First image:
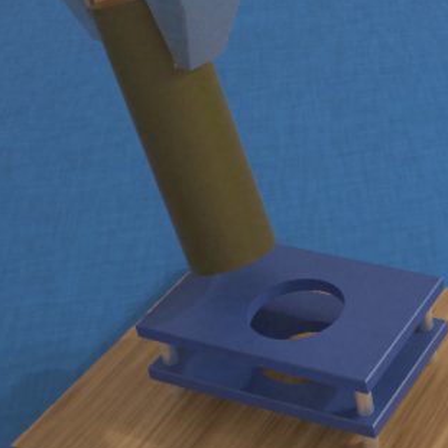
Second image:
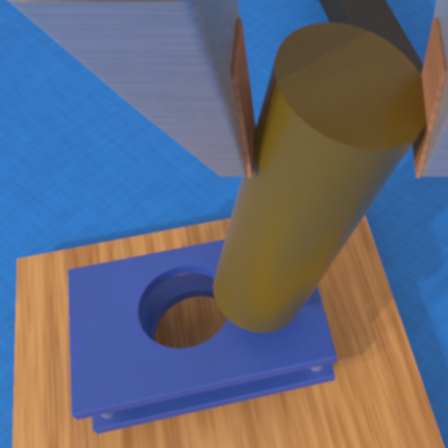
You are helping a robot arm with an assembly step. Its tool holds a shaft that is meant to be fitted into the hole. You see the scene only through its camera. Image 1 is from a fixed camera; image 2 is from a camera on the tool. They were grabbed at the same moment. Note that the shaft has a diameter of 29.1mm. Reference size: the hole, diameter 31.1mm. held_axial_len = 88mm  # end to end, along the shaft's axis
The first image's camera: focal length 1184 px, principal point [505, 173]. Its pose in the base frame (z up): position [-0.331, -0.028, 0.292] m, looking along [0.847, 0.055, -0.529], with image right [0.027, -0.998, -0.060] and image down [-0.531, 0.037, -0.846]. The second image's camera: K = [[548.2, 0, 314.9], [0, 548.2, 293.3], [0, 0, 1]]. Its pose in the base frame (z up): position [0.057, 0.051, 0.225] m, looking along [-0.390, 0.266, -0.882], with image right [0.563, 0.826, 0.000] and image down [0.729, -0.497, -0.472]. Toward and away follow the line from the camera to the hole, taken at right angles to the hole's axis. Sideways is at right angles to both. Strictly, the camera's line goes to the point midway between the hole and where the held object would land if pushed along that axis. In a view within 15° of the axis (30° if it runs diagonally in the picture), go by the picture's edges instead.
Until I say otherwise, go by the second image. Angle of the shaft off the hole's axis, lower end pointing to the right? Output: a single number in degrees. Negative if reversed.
-14

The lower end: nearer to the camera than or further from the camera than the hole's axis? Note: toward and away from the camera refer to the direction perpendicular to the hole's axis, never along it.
Nearer

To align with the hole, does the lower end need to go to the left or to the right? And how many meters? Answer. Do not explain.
Left, 0.0245 m

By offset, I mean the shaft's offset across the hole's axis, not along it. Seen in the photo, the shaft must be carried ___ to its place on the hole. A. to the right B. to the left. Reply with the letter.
B

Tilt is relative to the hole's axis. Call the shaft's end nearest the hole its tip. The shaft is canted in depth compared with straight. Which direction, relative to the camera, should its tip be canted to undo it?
Toward the camera

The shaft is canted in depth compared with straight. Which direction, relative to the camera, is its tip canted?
Away from the camera

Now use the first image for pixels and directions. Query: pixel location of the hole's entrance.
[296, 308]

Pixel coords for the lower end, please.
[233, 254]

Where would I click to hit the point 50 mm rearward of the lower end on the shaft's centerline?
[180, 111]

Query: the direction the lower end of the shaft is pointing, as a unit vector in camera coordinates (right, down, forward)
[0.25, 0.91, 0.33]

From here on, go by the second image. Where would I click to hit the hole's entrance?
[184, 305]

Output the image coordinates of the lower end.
[259, 289]

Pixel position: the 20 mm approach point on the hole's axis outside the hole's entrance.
[170, 275]

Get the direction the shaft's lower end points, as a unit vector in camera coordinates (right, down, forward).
[-0.28, 0.41, 0.87]

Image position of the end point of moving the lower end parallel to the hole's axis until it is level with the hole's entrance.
[262, 305]

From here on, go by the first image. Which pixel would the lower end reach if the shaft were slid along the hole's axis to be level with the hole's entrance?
[239, 282]

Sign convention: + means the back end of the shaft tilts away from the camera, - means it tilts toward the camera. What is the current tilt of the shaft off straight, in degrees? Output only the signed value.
+15

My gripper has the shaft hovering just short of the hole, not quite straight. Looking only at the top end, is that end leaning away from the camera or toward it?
Away from the camera.
